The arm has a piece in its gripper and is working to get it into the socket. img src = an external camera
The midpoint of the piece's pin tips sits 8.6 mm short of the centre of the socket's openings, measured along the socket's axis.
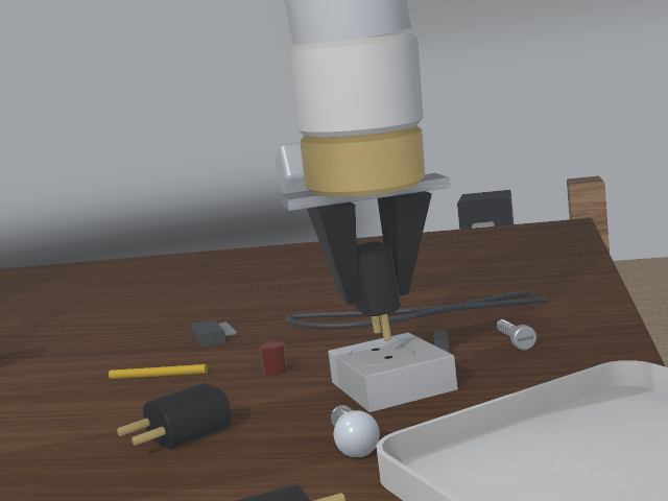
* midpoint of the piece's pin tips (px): (382, 336)
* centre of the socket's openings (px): (382, 353)
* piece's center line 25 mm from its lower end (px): (375, 295)
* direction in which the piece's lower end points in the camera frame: [0.17, 0.97, 0.19]
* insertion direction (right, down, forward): [0.12, 0.98, 0.17]
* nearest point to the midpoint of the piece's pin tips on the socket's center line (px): (380, 339)
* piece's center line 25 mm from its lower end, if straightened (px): (377, 294)
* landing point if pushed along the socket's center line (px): (384, 350)
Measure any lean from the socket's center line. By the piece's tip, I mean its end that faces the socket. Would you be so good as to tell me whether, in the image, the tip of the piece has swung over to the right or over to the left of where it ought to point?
It has swung 3° over to the right.
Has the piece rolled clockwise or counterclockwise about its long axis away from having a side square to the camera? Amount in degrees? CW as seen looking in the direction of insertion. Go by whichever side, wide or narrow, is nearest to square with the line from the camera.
15 degrees counterclockwise
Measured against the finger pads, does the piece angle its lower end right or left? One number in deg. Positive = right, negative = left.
4
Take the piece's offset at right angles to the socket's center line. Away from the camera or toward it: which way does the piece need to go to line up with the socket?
toward
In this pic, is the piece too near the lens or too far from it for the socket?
Too far
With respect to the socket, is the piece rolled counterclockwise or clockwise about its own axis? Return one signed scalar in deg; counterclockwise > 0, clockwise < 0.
-5
